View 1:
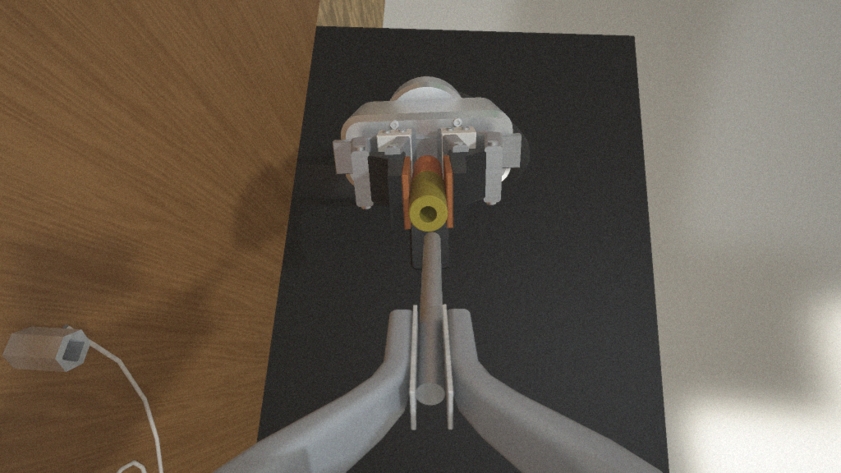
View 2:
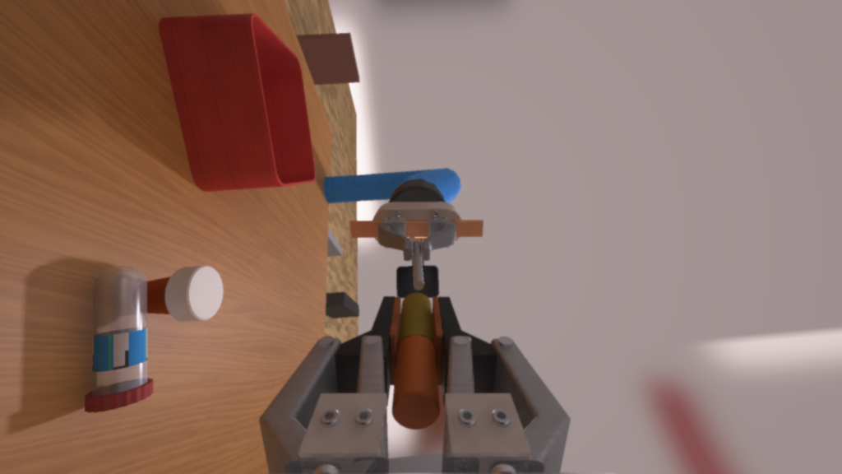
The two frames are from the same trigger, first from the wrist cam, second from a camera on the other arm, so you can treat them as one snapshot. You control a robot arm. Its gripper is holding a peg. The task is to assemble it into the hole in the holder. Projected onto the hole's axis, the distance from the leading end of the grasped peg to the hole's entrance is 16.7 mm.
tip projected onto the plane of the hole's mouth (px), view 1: (431, 220)
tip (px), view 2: (418, 285)
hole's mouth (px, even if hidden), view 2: (416, 305)
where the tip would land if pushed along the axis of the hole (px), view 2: (418, 300)
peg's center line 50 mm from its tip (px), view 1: (430, 333)

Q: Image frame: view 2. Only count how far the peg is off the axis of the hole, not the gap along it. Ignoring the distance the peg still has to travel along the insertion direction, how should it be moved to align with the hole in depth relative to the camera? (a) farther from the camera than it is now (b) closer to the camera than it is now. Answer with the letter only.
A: a

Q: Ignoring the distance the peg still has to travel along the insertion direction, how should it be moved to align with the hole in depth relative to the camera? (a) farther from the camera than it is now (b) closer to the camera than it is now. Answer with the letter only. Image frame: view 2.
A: a
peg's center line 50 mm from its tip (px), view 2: (417, 252)
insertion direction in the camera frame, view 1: [0.01, -0.41, 0.91]
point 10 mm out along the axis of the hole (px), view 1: (428, 225)
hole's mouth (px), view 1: (428, 214)
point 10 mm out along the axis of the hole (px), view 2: (416, 295)

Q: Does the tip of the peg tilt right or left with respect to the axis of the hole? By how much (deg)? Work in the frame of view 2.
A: right, 1 degree
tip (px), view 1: (432, 239)

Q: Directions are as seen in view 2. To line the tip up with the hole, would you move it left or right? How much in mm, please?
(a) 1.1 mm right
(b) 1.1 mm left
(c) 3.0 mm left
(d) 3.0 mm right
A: b

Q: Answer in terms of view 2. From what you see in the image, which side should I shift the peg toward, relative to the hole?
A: The left

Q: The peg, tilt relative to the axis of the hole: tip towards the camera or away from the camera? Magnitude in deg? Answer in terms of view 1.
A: 0 degrees

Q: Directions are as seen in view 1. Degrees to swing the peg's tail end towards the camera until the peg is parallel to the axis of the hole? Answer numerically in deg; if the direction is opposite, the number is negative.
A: 0
